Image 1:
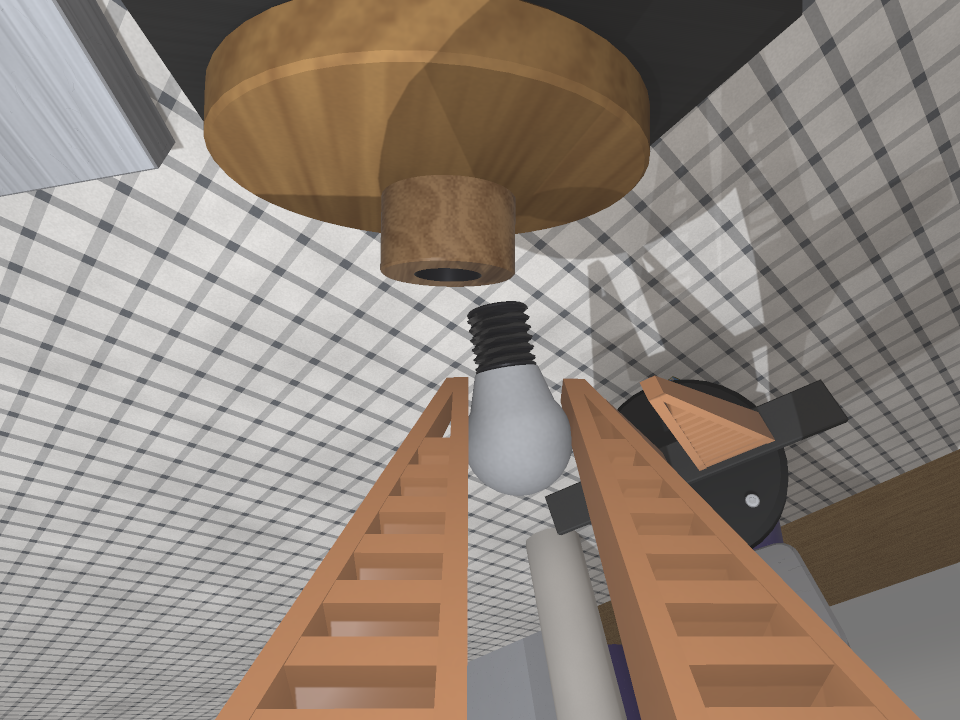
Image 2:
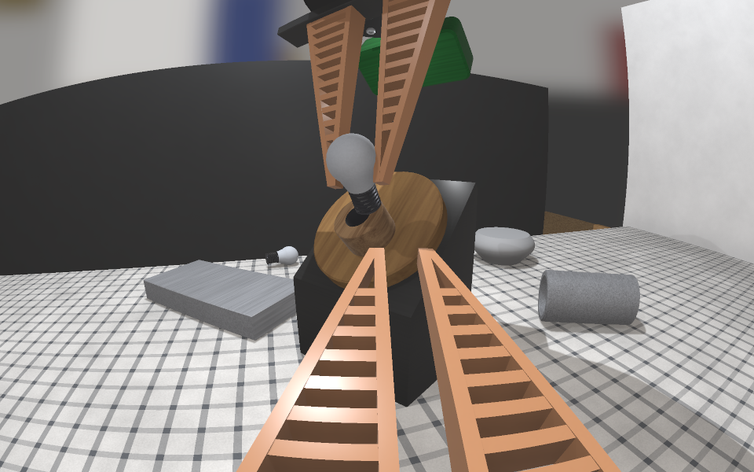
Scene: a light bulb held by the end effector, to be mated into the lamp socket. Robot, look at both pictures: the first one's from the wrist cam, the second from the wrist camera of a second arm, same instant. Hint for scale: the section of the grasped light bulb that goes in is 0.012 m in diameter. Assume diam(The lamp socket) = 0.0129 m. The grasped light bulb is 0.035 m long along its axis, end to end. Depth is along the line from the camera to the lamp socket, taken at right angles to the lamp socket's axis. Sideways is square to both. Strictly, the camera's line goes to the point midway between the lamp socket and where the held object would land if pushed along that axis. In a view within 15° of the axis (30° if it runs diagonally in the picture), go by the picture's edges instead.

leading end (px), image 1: (496, 309)
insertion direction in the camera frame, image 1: [0.01, -1.00, 0.04]
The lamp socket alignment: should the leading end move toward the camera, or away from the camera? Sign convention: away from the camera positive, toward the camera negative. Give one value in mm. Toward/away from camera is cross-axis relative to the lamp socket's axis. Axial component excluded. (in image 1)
-0.3
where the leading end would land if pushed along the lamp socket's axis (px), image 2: (374, 215)
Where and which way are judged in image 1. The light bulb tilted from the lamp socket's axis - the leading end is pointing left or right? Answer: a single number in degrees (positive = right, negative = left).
-9.2
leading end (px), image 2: (368, 206)
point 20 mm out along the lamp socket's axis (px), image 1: (446, 380)
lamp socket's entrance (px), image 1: (448, 275)
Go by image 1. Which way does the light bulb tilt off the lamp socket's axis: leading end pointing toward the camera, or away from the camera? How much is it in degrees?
away, 7.0°
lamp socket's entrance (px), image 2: (357, 215)
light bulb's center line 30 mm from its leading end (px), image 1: (522, 468)
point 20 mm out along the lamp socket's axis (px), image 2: (335, 185)
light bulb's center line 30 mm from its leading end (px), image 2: (347, 147)
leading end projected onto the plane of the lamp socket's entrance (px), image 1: (497, 276)
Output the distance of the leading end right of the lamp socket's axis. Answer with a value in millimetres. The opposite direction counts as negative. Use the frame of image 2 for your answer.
6.3
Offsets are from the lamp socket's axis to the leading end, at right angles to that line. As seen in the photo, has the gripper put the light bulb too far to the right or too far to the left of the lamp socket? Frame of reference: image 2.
It has put it too far to the right.
